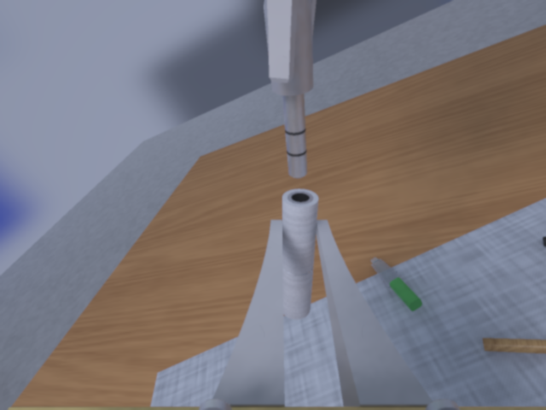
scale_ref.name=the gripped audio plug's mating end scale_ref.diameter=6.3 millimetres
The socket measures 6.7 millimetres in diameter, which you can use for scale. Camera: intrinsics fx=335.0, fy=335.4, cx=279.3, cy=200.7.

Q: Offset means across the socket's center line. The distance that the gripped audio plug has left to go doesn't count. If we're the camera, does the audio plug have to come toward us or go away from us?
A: away from us

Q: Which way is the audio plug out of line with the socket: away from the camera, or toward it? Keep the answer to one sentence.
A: It is out of line toward the camera.

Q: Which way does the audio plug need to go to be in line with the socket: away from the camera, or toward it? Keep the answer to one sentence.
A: It needs to go away from the camera.

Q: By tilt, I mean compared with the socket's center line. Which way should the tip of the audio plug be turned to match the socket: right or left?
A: Left

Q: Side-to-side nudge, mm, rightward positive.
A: 1 mm

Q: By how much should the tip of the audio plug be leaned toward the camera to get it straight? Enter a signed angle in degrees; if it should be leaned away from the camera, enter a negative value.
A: 9°

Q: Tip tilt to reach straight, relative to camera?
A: 9° toward the camera.

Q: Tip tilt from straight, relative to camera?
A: 9° away from the camera.
